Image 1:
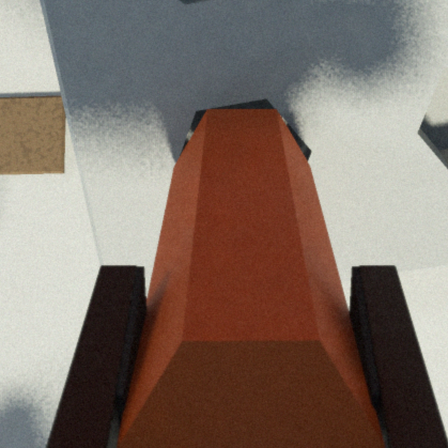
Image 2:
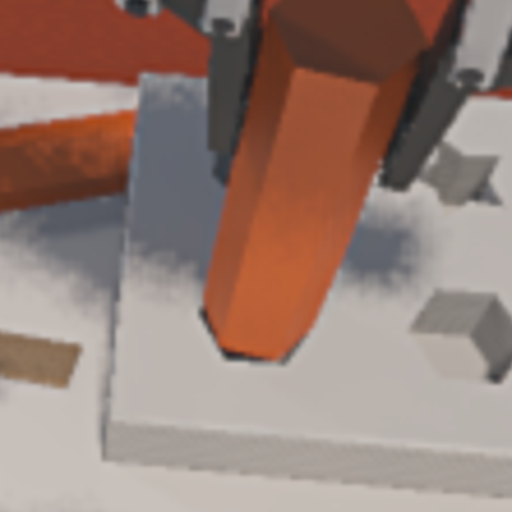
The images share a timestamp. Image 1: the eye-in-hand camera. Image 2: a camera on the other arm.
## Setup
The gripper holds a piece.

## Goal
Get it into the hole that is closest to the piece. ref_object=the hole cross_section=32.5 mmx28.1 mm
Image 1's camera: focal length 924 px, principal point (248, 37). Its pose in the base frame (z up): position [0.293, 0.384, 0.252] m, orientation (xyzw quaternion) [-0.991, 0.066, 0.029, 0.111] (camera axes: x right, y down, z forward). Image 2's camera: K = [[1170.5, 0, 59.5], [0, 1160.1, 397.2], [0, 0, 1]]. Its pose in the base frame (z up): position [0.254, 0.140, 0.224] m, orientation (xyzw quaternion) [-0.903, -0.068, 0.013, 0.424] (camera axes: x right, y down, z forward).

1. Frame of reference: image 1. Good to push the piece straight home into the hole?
Not yet. Roll the piece 10° counterclockwise, as seen from its back end. Then slide it straight in.
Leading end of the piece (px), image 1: (242, 166)
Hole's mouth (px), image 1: (242, 163)
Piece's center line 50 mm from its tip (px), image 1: (244, 255)
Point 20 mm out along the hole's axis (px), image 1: (241, 194)
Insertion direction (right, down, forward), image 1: [0.00, -0.20, 0.98]
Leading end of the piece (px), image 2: (258, 312)
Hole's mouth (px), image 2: (256, 317)
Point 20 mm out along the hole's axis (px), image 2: (267, 278)
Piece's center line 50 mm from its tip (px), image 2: (293, 200)
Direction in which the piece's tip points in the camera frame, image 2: [-0.01, 0.46, 0.89]
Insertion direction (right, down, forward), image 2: [0.01, 0.44, 0.90]
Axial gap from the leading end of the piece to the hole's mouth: 2.5 mm
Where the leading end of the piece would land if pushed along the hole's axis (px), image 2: (256, 317)
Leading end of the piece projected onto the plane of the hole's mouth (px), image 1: (242, 162)
